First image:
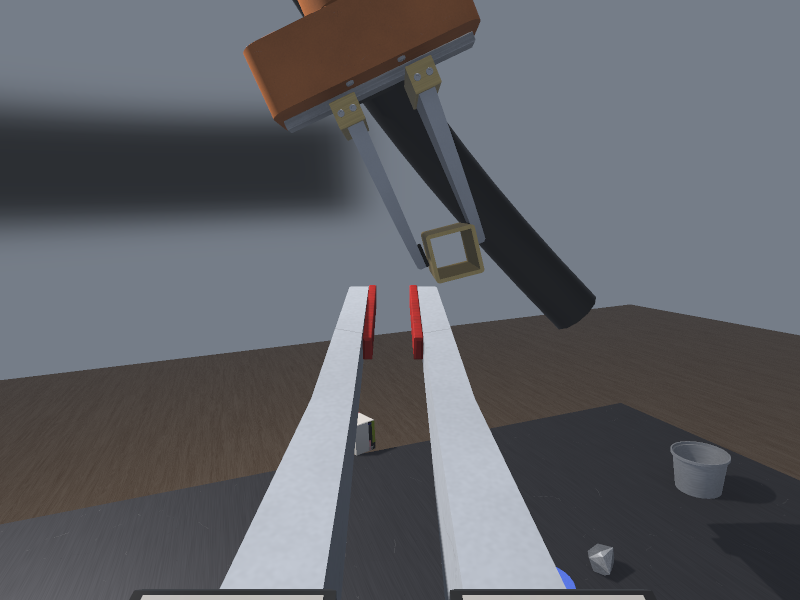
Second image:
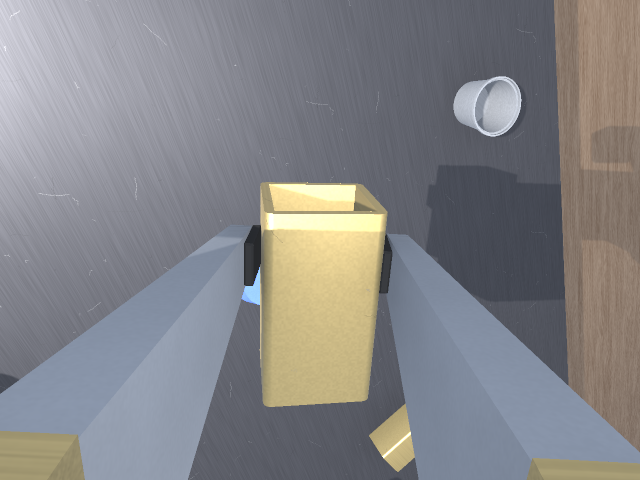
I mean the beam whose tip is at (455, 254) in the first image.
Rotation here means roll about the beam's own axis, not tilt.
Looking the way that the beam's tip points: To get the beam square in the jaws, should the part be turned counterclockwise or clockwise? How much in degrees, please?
clockwise, 9.5 degrees
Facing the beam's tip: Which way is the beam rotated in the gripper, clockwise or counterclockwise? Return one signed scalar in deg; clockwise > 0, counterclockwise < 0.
9.5
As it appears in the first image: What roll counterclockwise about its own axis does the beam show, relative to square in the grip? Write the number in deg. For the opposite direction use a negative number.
-9.5
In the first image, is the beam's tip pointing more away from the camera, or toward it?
toward
